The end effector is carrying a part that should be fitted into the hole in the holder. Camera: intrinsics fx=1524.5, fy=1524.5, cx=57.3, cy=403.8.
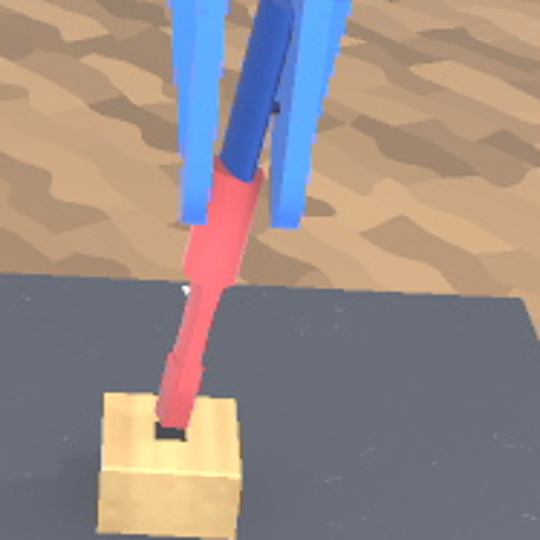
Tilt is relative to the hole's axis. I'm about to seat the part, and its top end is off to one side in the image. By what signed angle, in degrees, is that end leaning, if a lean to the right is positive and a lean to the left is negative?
9°
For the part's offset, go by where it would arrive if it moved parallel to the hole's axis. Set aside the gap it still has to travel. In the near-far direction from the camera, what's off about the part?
It's too far from the camera.
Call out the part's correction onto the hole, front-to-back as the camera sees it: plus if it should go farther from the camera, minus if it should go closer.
-1.6 mm
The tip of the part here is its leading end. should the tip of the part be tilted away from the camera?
yes
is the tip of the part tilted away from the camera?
no
